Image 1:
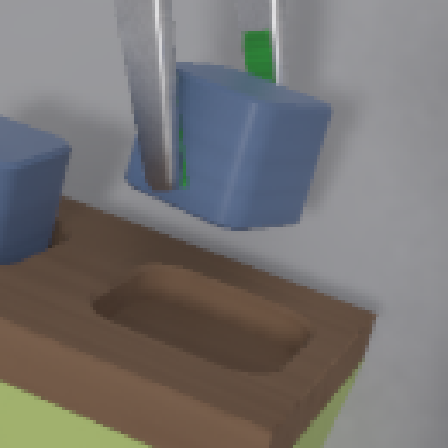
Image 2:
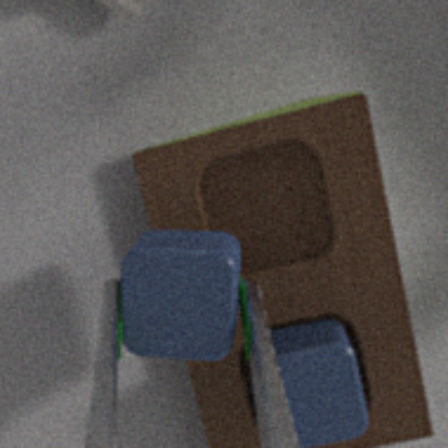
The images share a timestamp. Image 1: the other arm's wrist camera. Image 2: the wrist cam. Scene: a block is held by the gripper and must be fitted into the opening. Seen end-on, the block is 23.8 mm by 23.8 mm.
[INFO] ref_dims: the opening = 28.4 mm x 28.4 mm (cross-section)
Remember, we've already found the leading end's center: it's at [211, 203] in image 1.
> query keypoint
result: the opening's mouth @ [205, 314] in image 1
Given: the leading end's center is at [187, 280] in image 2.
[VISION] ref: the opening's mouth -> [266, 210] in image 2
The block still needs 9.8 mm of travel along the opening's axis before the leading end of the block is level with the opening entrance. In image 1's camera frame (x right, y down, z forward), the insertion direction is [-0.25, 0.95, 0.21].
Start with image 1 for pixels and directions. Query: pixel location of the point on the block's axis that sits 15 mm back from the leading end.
[237, 115]
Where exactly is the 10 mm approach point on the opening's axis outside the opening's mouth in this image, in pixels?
[222, 251]
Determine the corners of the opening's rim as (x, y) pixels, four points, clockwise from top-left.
[77, 305], [157, 259], [322, 322], [263, 380]
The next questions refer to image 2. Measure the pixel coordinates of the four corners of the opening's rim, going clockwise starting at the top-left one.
[192, 166], [313, 135], [339, 254], [221, 281]
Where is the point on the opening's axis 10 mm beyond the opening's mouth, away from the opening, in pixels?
[267, 217]
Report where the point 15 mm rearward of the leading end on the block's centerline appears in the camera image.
[179, 298]
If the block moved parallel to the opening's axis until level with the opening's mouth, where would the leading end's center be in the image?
[189, 270]
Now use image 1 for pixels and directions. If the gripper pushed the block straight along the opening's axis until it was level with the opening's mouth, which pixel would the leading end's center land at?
[197, 258]
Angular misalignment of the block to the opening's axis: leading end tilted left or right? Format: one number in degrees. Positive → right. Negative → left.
-1
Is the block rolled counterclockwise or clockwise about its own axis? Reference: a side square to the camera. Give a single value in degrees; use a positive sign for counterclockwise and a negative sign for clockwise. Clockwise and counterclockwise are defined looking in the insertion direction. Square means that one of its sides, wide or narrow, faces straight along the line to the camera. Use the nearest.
-32
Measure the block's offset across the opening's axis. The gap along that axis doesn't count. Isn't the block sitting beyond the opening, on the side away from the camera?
Yes
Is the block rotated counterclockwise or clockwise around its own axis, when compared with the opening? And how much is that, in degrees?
15° clockwise
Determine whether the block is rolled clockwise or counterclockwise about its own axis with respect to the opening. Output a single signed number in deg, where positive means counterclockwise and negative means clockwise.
-15
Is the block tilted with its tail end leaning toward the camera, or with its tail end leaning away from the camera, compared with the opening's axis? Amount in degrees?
4° away
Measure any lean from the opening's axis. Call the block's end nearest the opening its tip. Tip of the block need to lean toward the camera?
No
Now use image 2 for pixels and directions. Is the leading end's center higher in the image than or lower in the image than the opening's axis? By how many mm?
15 mm lower
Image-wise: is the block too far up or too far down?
Too far down
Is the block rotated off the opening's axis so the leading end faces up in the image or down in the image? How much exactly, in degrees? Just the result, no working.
1° up
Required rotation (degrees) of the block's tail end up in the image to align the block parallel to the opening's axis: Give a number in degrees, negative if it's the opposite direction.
1
